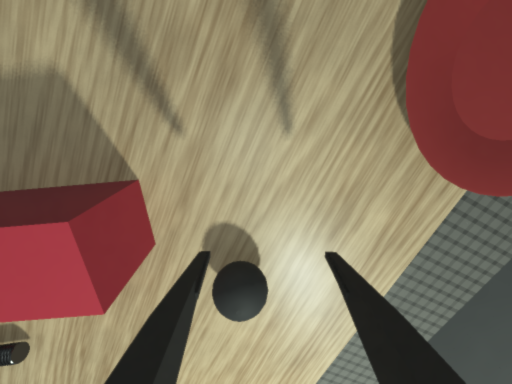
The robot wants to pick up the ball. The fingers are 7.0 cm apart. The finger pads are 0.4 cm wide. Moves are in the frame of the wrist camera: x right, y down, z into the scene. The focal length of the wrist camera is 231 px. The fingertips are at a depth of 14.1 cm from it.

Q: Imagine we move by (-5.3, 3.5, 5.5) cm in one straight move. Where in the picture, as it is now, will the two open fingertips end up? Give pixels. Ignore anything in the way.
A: (160, 277) and (243, 277)

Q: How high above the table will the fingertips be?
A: 2.5 cm

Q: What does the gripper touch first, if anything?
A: The ball
